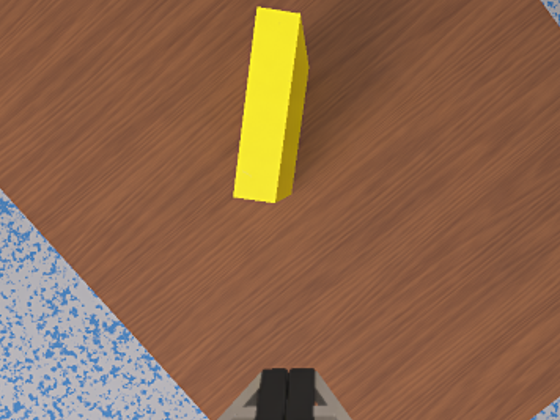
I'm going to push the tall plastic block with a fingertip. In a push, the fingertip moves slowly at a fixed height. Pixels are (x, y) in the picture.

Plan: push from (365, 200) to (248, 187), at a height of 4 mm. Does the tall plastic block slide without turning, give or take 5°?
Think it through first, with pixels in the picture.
In the picture, it goes mostly left.
The center of mass is at (277, 120). Projected to the push's height, it's at (285, 128).
The push's line passes below the center of mass.
Pushing left, below the center of mass, turns it clockwise.
Answer: No.
